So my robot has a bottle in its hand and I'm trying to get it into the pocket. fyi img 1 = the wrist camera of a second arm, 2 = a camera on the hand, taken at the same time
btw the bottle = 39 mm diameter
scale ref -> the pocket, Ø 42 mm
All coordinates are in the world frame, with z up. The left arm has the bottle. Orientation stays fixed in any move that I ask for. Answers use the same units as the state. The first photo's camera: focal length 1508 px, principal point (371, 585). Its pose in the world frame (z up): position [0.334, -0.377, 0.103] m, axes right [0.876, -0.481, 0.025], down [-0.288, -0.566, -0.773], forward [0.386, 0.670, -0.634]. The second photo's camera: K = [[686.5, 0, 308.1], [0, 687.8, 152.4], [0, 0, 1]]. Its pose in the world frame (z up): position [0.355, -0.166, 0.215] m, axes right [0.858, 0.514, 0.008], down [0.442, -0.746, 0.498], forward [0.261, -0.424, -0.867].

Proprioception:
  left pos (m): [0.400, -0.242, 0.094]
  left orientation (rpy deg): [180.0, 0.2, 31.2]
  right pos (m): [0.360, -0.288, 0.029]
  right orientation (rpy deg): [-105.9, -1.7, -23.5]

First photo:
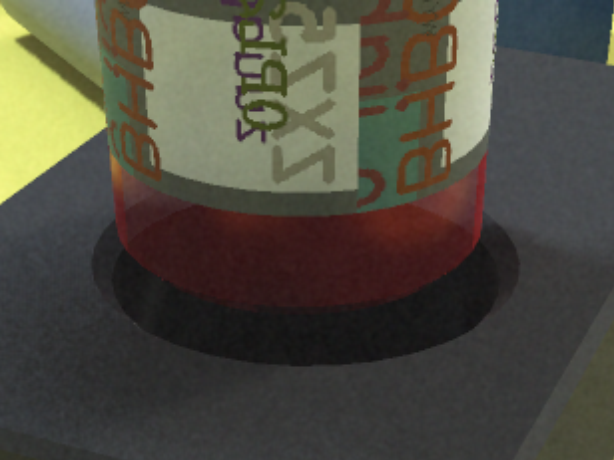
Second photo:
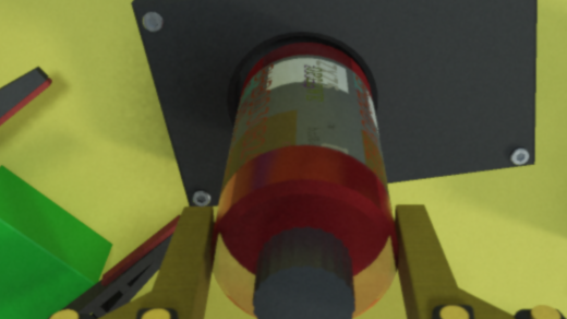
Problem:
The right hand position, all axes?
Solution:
[0.360, -0.288, 0.029]

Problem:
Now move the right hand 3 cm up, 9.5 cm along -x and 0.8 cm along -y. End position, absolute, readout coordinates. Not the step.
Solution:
[0.265, -0.296, 0.059]
